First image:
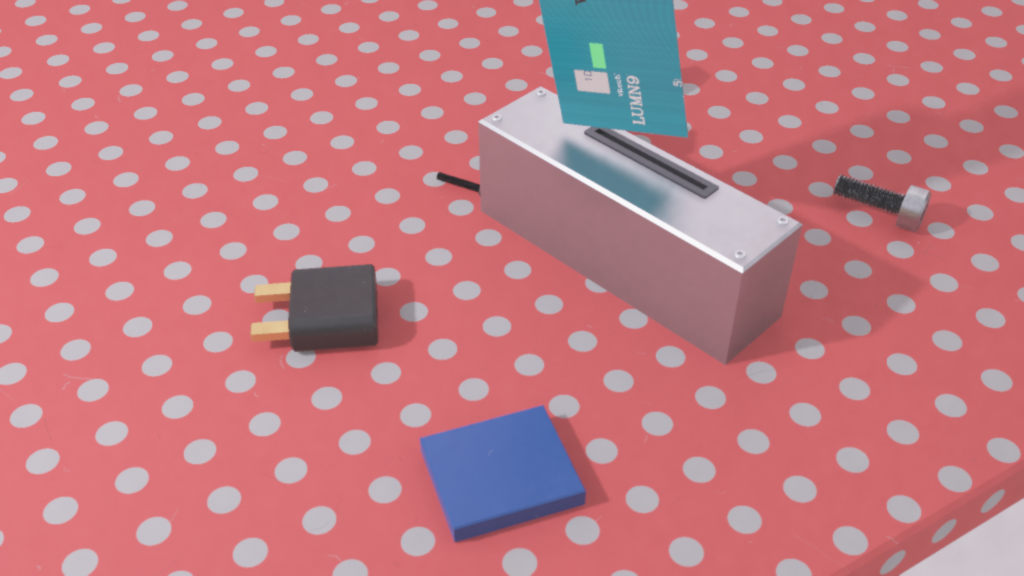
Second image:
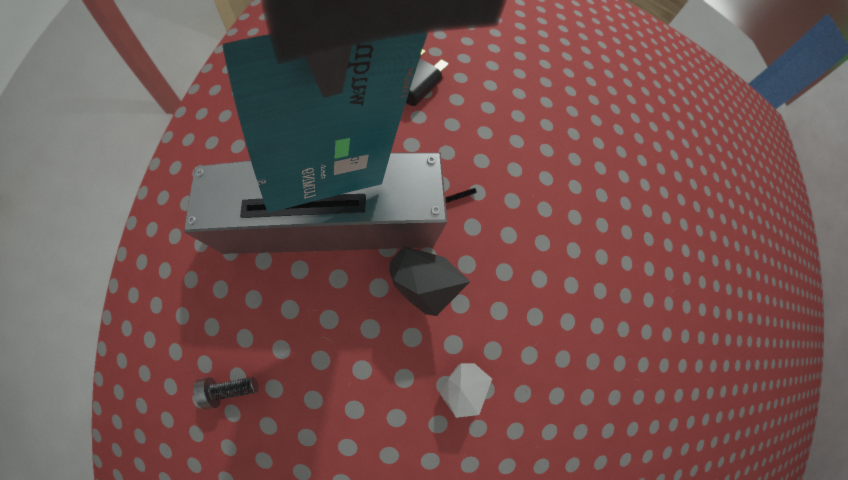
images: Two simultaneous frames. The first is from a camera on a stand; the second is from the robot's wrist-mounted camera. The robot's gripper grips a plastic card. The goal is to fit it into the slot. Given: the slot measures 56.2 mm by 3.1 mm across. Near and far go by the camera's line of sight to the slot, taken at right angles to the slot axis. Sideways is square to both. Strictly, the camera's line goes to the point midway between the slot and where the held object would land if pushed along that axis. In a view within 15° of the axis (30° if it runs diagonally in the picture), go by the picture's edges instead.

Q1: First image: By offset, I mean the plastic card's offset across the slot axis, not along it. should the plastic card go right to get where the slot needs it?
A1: yes
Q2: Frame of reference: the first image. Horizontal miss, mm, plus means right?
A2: -11 mm
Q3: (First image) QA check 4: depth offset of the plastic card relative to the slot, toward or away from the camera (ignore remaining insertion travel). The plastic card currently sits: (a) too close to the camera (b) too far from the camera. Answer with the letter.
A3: b
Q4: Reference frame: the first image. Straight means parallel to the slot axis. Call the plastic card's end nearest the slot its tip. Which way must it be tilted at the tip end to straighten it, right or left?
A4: left
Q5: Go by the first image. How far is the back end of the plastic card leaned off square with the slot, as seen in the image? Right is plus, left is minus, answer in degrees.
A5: -11°
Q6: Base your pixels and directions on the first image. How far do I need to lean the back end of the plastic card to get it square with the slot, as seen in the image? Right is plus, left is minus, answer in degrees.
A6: 11°
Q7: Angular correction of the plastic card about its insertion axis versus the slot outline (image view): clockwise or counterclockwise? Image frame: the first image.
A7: clockwise
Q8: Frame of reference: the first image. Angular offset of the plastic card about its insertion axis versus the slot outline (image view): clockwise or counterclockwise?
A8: counterclockwise
